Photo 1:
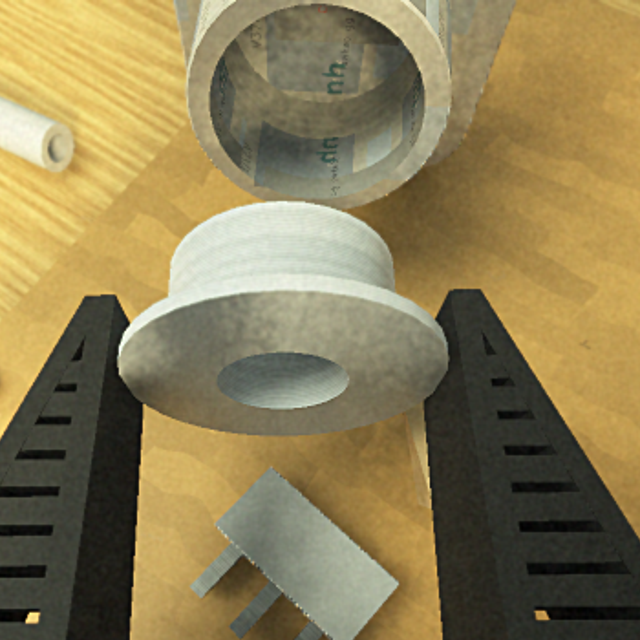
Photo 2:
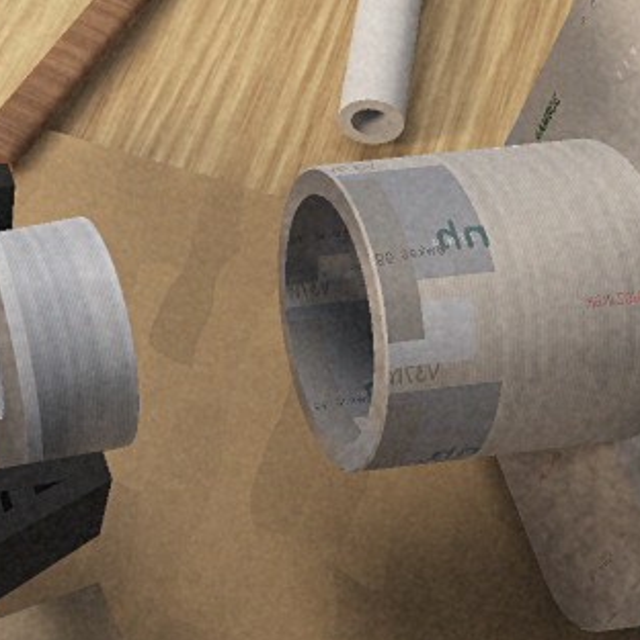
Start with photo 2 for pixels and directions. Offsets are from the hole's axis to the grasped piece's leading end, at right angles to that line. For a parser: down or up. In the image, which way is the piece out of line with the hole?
up

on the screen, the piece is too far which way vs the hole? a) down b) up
b

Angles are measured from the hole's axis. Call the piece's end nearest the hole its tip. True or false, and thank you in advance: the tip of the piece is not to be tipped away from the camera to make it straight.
True

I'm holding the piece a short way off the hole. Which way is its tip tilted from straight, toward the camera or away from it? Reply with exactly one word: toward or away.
away

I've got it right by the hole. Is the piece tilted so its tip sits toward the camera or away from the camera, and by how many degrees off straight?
Tip away from the camera, 4°

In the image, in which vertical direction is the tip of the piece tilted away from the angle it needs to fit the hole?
Up

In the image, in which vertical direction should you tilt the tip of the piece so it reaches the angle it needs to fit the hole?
Down

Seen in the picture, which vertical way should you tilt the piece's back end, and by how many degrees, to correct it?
Up, 5°

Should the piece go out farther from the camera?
No
